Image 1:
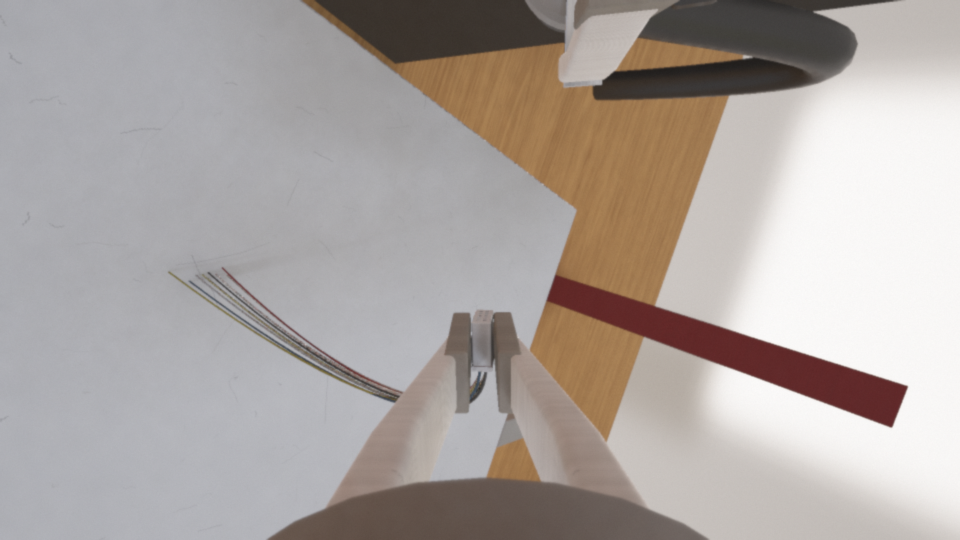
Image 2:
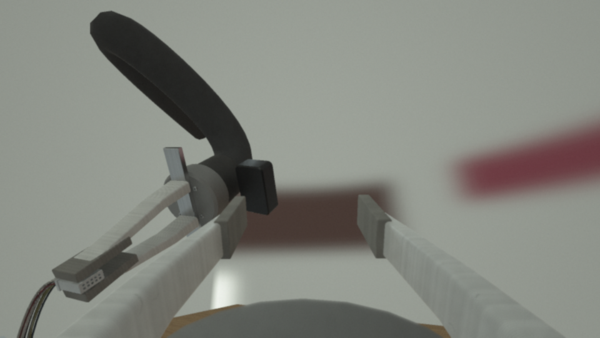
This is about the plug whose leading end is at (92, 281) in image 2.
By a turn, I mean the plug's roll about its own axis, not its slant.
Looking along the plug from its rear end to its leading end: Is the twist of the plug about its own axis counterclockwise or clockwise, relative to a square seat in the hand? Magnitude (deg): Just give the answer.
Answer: Counterclockwise, 6°

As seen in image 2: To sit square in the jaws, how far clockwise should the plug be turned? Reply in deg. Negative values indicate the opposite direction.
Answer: -6

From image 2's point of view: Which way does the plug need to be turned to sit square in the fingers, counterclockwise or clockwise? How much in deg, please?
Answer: Counterclockwise, 6°

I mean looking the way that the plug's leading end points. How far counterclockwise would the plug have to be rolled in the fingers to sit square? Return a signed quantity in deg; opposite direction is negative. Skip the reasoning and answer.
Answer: -6
